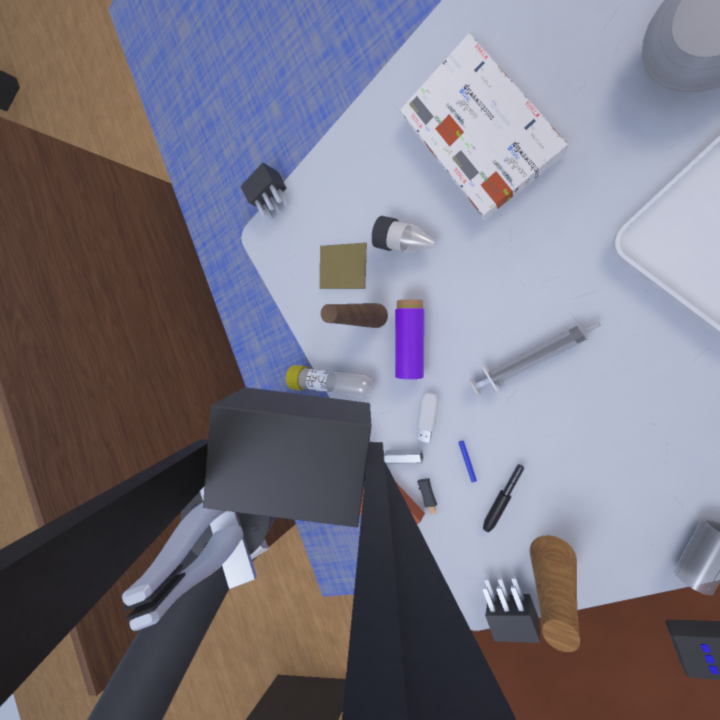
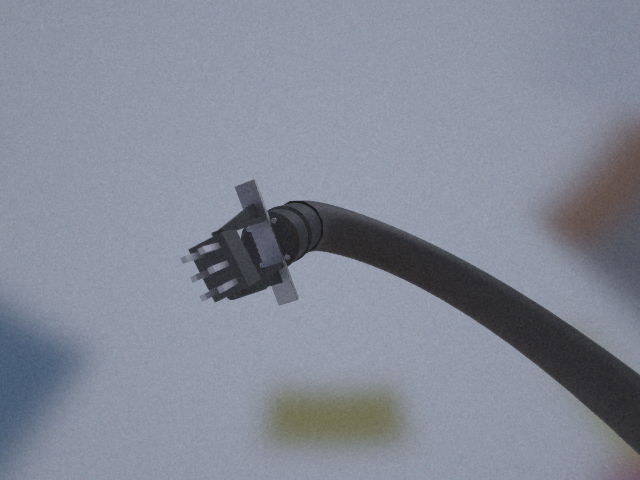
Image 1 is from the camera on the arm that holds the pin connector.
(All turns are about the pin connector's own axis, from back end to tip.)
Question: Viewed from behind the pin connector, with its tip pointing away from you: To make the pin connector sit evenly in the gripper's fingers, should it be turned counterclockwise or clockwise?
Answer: Counterclockwise

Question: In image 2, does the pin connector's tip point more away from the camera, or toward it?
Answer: Toward
